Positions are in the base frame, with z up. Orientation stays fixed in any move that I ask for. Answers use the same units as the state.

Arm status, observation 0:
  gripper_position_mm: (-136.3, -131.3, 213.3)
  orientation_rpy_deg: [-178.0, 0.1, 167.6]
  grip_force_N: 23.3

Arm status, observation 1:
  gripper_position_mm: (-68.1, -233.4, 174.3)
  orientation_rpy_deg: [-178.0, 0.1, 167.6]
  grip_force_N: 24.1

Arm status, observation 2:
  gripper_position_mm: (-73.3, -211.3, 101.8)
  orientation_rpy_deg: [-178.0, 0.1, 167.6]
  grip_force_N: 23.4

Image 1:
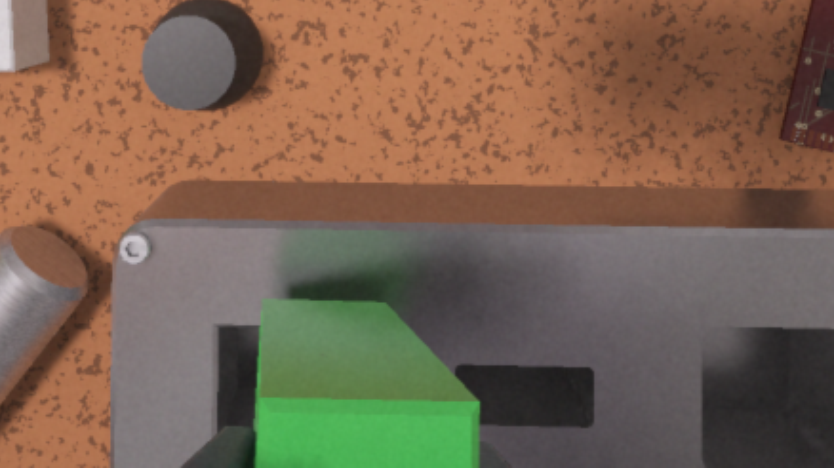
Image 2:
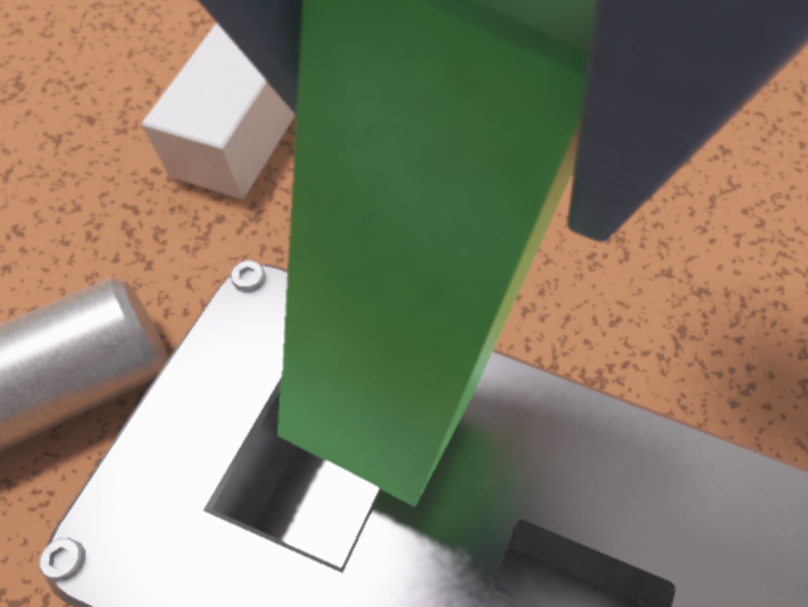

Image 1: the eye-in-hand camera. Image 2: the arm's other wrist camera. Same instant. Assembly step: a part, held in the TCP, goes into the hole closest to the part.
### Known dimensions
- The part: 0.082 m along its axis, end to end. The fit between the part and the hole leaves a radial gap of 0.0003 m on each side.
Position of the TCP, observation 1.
(-68.1, -233.4, 174.3)
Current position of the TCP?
(-73.3, -211.3, 101.8)
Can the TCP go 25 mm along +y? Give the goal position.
(-73.3, -186.3, 101.8)
